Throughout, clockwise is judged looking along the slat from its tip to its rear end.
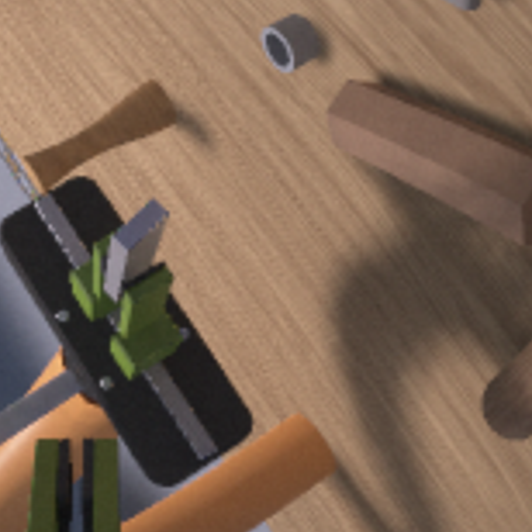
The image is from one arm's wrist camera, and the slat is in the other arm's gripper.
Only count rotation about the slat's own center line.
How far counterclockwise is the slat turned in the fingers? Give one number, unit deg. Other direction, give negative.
12.1
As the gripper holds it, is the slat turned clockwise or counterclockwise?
counterclockwise
